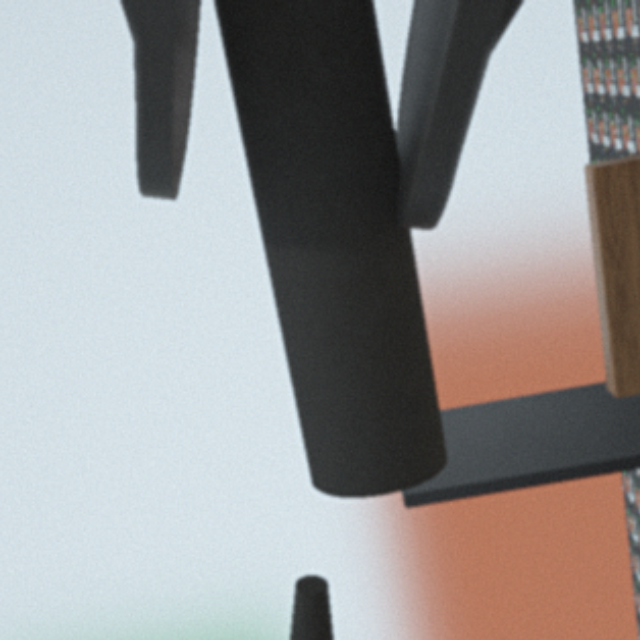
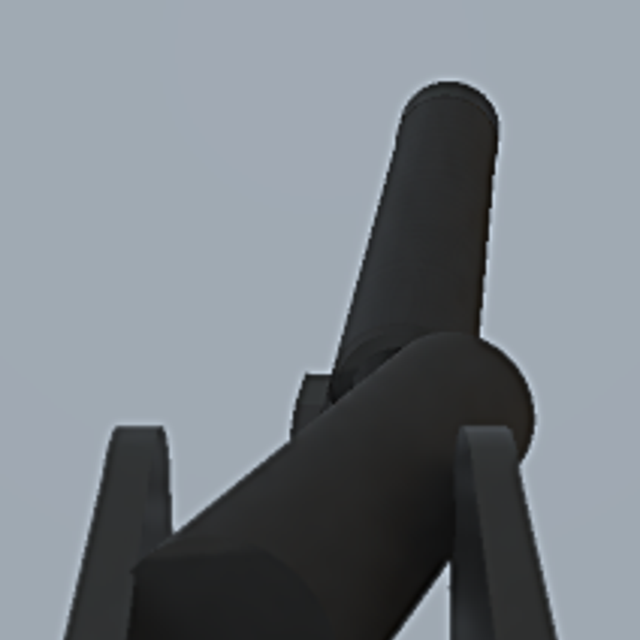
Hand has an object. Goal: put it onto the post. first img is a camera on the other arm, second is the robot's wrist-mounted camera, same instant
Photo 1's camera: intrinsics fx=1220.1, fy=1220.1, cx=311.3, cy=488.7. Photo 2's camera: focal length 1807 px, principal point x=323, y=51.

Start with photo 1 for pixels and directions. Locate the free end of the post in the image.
x=311, y=584
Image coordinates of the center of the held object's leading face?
x=379, y=472
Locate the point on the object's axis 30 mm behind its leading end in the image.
x=310, y=93
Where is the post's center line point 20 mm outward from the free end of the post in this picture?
x=311, y=338
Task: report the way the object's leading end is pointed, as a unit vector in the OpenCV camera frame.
[0.19, 0.92, 0.34]
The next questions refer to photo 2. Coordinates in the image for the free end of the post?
x=376, y=527
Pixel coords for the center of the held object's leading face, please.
x=455, y=411
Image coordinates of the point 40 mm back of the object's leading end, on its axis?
x=265, y=612
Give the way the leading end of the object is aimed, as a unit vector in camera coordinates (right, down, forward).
[0.30, -0.05, 0.95]
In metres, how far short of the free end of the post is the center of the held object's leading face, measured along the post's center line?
0.0033 m
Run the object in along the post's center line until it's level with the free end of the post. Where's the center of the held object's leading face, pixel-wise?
x=457, y=391
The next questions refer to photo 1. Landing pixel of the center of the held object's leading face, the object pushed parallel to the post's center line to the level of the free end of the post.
x=378, y=507
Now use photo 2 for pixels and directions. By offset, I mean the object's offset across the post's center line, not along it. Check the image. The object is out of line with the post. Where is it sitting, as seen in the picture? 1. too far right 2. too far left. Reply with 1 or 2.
1
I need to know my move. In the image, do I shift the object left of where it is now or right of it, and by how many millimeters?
Left of it, 4.3 mm
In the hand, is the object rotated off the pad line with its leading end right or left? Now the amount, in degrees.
Right, 18°
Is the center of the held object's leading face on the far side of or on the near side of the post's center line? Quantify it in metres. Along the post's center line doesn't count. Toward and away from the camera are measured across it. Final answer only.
Near side, 0.0116 m
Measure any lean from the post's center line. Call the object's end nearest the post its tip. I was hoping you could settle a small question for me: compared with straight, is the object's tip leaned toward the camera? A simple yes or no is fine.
No
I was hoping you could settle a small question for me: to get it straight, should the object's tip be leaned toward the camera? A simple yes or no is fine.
Yes
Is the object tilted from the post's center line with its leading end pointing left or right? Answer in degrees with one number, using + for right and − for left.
12
